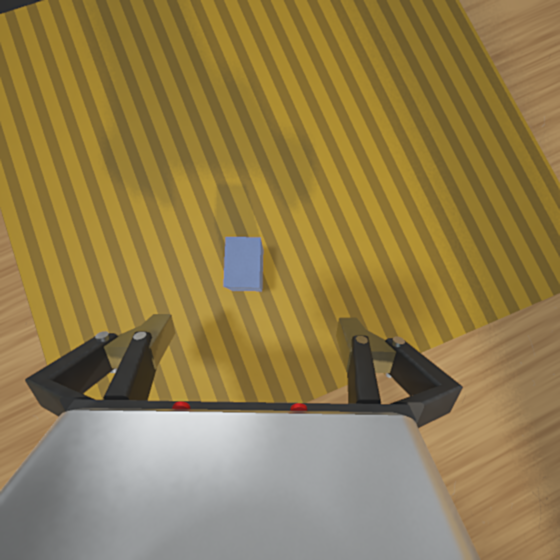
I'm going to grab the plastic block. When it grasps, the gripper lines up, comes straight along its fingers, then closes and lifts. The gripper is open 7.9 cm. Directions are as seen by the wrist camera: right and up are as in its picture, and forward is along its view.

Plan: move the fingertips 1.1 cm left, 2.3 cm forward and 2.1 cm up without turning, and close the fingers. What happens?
The fingers miss it, and close on air.

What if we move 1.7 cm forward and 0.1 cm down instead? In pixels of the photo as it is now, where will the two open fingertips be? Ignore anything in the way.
(185, 321) and (330, 324)

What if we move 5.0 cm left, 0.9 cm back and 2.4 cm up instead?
(53, 273) and (230, 277)
